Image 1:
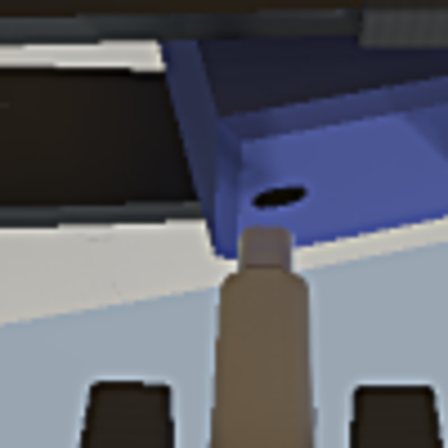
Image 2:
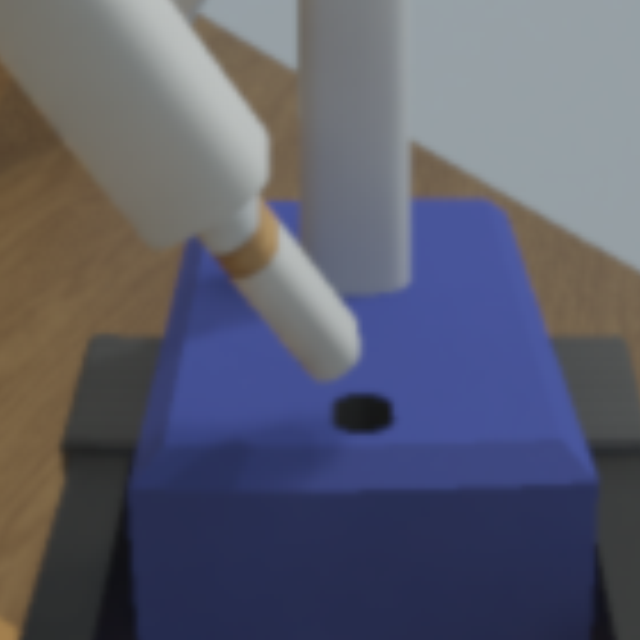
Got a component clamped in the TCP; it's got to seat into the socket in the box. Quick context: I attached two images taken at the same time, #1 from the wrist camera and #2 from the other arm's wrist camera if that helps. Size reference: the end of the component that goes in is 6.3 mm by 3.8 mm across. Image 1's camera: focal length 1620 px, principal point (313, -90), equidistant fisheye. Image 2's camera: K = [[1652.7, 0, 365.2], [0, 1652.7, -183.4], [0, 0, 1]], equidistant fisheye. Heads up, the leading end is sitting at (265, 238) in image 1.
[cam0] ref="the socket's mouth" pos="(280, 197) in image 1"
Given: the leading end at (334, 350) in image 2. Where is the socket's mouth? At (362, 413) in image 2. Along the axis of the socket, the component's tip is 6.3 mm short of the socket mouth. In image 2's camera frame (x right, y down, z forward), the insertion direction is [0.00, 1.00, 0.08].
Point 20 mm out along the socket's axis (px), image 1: (324, 341)
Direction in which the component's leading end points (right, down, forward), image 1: [-0.02, -0.29, 0.96]
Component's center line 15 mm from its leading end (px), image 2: (209, 191)
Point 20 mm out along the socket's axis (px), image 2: (360, 140)
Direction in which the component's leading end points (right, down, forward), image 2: [0.51, 0.80, 0.32]
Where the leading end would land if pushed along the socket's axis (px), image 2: (335, 434)
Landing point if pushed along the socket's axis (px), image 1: (252, 194)

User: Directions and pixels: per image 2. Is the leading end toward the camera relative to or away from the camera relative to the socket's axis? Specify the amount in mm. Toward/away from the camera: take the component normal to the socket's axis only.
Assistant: 3.5 mm toward

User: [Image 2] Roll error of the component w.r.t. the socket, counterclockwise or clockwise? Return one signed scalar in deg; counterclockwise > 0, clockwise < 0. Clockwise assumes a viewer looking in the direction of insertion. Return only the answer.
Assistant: -2

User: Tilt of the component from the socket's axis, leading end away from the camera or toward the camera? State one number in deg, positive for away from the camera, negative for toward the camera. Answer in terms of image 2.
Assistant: 17

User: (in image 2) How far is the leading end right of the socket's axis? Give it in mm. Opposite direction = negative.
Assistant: -1.8

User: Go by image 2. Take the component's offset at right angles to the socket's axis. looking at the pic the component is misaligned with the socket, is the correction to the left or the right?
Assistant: to the right

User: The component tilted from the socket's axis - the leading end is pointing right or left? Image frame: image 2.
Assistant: Right

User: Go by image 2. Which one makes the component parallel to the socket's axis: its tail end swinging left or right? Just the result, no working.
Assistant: Right

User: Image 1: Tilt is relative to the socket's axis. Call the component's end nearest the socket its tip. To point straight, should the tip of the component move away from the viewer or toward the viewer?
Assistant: toward

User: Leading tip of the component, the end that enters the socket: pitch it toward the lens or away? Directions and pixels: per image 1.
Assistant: Toward the lens
